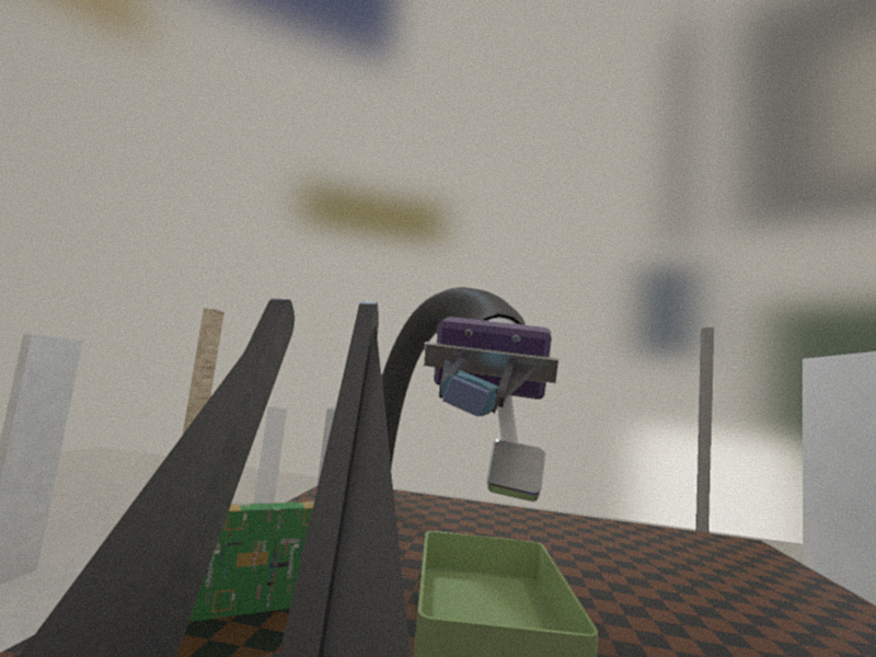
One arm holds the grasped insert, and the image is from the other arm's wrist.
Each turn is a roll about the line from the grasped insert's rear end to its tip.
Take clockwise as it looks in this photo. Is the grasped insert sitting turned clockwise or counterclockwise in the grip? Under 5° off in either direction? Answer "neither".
Clockwise
